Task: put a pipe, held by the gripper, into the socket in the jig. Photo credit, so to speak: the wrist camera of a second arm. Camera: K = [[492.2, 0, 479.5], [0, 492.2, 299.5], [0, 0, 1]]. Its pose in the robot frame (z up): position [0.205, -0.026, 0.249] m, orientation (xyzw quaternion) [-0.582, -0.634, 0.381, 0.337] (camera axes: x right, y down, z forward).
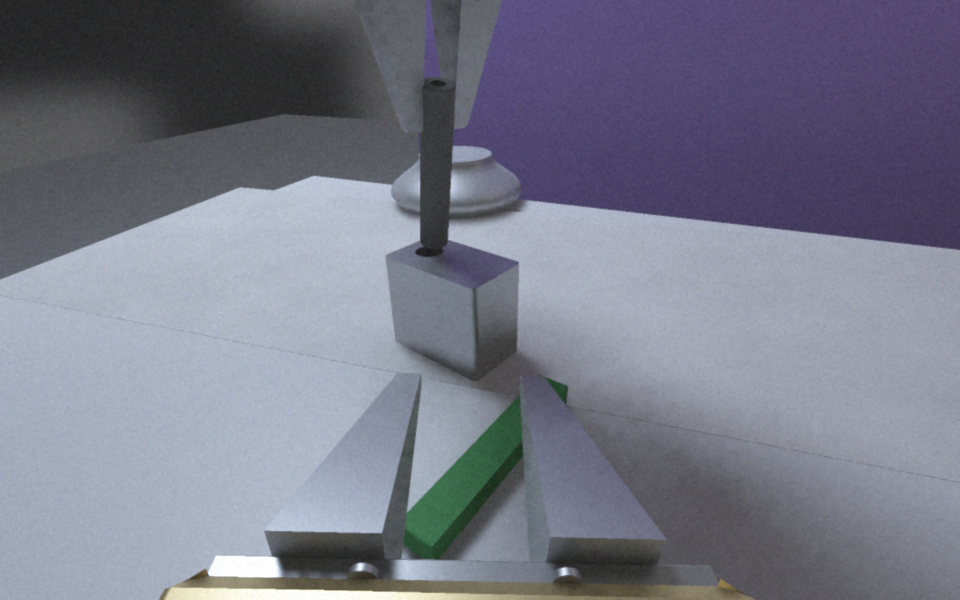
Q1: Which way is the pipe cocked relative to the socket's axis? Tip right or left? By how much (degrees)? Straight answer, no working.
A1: left, 4°
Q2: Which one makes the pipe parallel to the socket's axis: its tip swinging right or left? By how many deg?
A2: right, 4°
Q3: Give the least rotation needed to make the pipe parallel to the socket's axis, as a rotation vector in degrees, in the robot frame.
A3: [7, -15, 0]
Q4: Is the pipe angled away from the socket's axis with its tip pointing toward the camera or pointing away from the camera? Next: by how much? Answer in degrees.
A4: away, 16°
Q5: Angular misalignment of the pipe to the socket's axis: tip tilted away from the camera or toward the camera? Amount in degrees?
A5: away, 16°
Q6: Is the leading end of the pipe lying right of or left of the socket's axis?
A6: right
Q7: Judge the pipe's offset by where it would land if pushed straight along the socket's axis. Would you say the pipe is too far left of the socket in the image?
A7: No
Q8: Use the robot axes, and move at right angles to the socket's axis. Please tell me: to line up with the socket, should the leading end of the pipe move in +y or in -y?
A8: -y
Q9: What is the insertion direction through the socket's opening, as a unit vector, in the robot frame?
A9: [0.00, 0.00, -1.00]
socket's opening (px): (429, 251)
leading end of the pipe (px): (434, 240)
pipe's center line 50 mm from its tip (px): (436, 147)
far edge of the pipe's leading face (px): (433, 231)
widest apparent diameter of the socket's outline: 28 px
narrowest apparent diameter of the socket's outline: 11 px
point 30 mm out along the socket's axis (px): (425, 192)
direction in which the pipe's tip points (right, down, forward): [-0.09, 0.72, 0.69]
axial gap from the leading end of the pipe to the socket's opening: 5.3 mm
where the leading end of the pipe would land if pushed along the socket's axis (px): (434, 250)
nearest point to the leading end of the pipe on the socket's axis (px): (428, 241)
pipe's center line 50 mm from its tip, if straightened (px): (427, 136)
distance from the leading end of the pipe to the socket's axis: 2.9 mm
